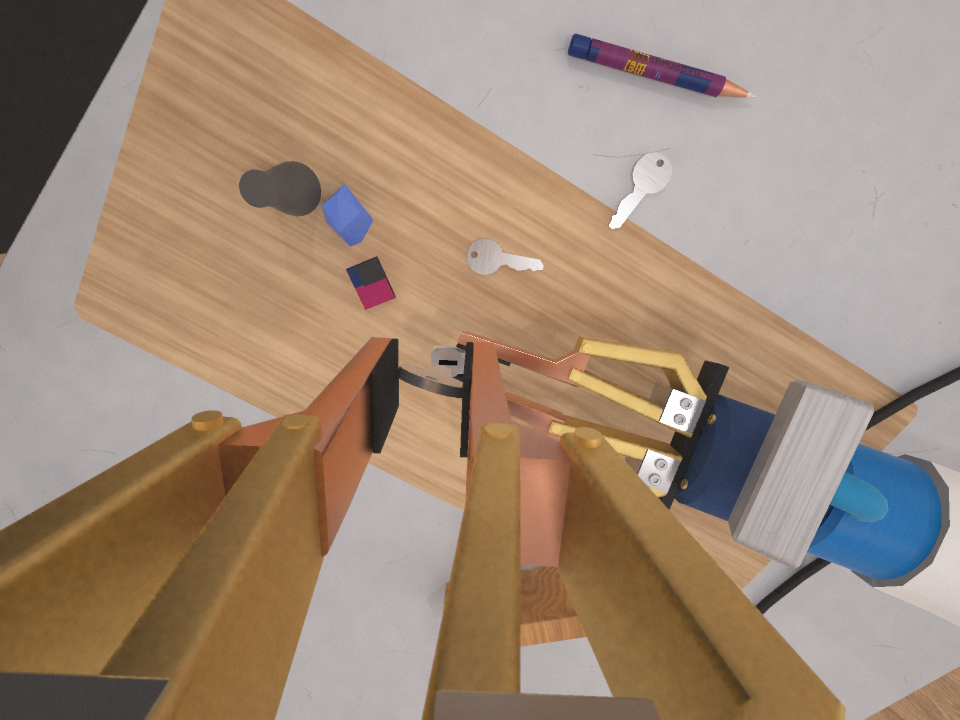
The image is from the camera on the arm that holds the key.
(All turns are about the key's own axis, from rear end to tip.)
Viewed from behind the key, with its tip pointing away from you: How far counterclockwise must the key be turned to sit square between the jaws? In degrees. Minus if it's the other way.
16
